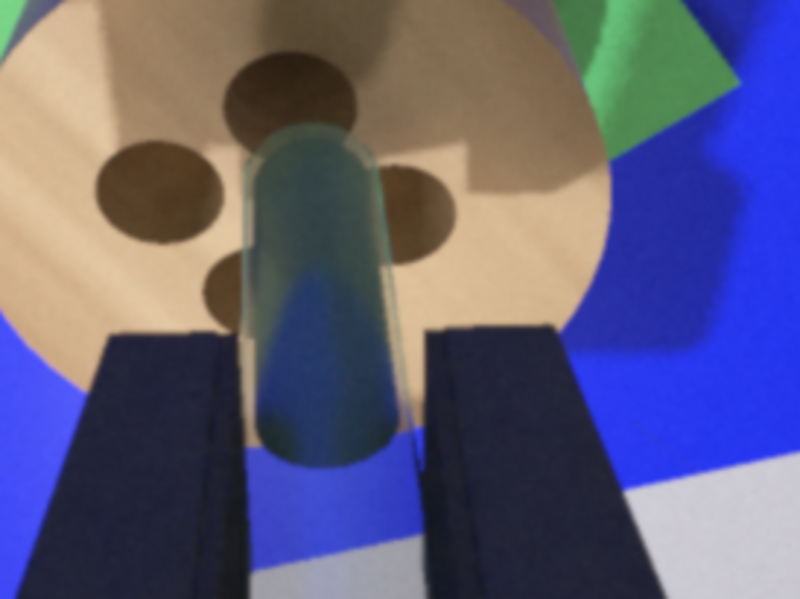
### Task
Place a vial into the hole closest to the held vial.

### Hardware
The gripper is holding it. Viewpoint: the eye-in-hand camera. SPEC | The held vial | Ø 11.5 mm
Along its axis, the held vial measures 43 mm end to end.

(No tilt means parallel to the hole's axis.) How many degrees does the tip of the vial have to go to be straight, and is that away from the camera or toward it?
4°, away from the camera
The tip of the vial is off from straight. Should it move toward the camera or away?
away
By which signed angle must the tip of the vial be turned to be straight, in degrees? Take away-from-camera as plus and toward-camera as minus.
+4°
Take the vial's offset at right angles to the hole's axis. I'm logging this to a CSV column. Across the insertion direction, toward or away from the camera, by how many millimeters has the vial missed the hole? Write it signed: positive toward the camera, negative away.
-1.5
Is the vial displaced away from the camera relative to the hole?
Yes
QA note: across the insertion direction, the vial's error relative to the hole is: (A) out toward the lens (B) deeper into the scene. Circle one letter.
B
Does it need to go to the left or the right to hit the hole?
left
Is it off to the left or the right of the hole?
right
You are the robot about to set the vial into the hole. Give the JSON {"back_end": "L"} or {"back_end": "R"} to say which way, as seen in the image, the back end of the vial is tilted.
{"back_end": "R"}
